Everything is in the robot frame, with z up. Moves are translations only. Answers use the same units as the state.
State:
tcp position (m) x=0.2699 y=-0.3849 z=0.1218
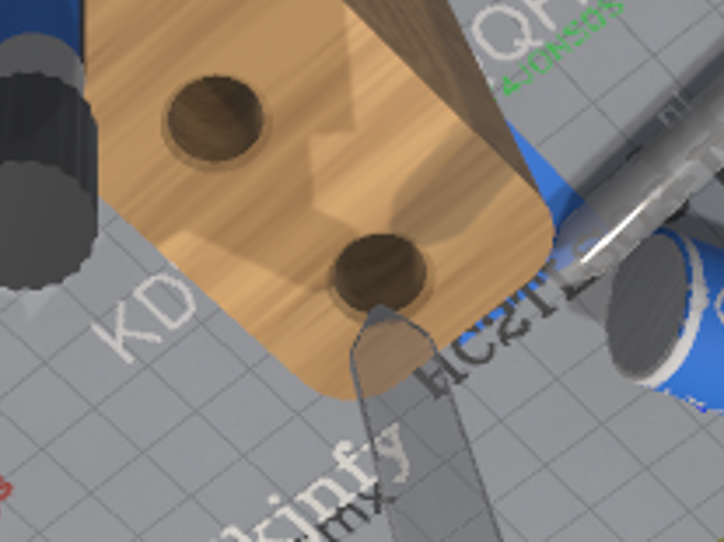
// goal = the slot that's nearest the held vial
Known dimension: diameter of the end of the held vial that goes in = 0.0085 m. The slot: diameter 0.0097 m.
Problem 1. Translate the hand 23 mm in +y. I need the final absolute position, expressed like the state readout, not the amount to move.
x=0.2699 y=-0.3619 z=0.1218
